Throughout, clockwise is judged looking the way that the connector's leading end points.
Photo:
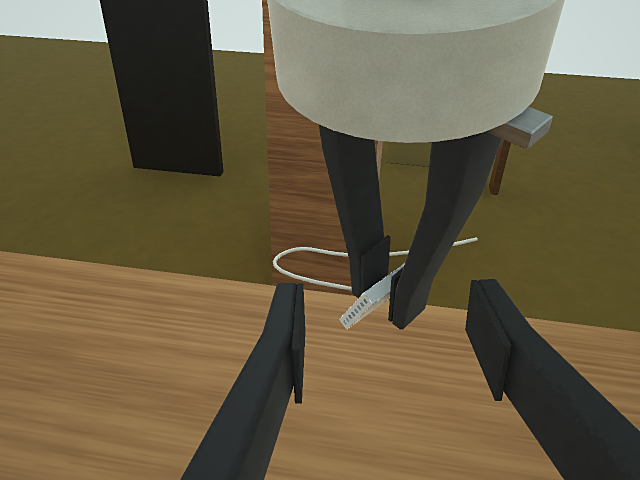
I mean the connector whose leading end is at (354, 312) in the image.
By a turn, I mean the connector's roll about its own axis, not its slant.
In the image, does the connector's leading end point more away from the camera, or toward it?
toward
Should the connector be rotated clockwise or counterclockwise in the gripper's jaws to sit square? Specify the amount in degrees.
24 deg clockwise
